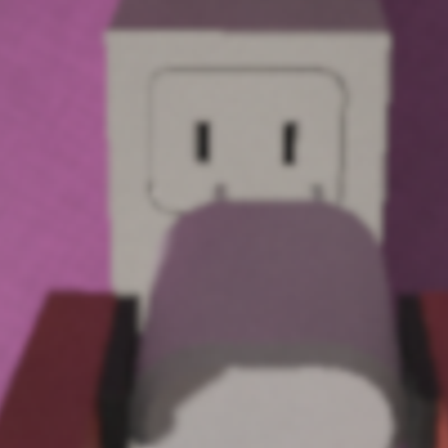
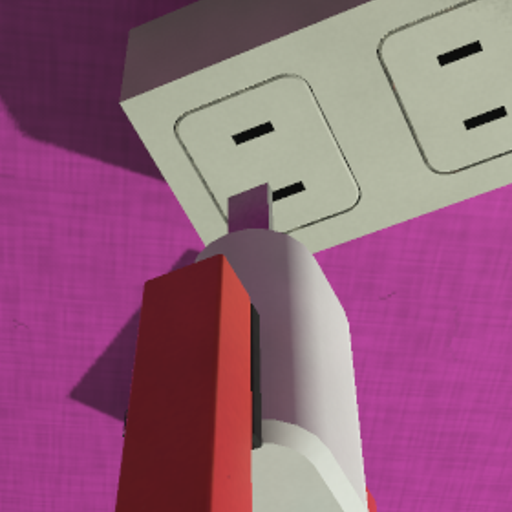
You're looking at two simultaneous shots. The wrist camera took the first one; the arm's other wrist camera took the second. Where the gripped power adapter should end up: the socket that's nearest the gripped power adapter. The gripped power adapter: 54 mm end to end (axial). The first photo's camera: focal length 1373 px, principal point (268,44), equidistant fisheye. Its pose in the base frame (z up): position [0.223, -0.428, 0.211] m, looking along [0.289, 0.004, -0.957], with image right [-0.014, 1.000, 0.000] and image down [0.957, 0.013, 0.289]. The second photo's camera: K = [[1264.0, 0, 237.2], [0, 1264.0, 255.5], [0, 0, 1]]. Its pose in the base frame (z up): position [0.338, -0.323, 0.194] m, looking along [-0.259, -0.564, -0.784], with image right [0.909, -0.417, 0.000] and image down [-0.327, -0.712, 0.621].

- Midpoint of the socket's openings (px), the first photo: (246,142)
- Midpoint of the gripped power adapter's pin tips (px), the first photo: (268,205)
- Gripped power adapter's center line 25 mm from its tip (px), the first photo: (268,291)

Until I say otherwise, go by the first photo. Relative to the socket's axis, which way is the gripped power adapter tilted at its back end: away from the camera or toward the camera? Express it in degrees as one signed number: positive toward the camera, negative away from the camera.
0.0

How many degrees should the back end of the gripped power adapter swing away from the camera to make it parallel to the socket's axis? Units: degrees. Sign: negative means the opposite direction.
0.0
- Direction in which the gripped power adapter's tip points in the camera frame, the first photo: [0.00, -0.29, 0.96]
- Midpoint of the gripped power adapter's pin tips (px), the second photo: (268,223)

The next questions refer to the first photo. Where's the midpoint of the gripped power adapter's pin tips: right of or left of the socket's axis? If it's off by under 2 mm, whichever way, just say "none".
Right

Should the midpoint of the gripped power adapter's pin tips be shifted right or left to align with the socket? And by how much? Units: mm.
Left, 3.3 mm
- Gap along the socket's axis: 20.7 mm
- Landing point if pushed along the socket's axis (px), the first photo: (268,148)
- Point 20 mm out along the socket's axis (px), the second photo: (271,238)
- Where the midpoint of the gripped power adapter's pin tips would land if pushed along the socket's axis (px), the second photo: (265,146)
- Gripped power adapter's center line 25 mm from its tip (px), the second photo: (271,337)
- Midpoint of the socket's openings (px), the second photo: (269,163)

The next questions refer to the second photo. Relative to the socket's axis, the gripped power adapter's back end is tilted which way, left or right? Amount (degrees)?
0.0 degrees
